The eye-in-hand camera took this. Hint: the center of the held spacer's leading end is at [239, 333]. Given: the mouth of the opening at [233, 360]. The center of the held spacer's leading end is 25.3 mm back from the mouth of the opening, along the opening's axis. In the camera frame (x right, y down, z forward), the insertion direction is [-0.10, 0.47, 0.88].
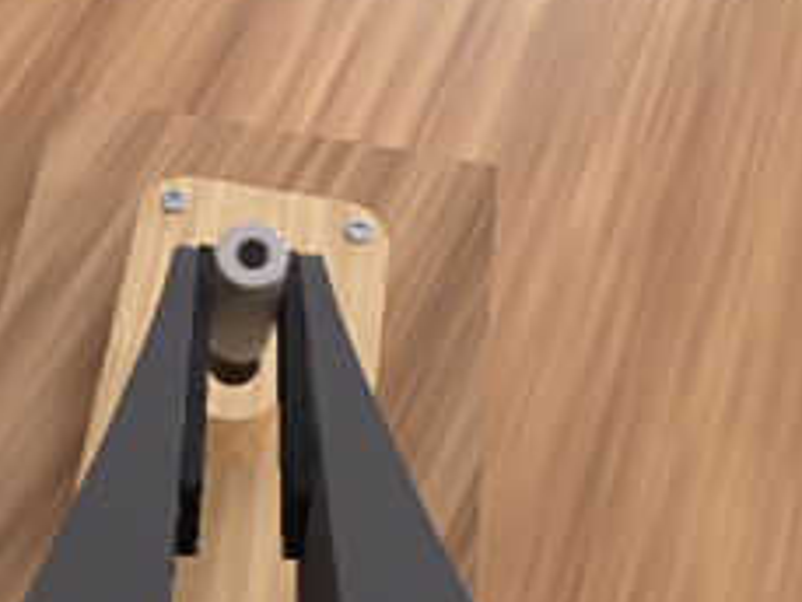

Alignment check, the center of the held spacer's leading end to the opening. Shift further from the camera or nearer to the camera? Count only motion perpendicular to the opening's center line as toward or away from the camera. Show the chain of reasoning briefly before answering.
Tip at [239, 333], opening at [233, 360]
Gap along the axis ≈ 25.3 mm
Pushed straight in, it lands at [229, 405]
Its miss has a component of 45.5 px nearer to the camera
Scale that way ≈ 7.53 px/mm
Offset = 45.5 / 7.53 = 6.0 mm
So: further

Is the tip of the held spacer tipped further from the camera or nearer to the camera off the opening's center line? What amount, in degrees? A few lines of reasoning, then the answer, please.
Tip at [239, 333]
20 mm back along its center line: [252, 258]
If it were straight, that would be at [251, 253]
The difference has a component of 4.4 px nearer to the camera
At about 10.01 px/mm, that's 4.4 / 10.01 = 0.4 mm
Its back end leans asin(0.4 / 20) = 1° that way, so its tip points further from the camera
So: further, 1°

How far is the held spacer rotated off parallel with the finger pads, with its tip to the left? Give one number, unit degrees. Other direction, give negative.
0

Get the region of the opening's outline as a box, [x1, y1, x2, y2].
[206, 335, 260, 385]

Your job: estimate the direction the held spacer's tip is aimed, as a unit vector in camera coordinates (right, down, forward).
[-0.11, 0.45, 0.89]

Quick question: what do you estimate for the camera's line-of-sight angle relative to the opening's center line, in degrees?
20°
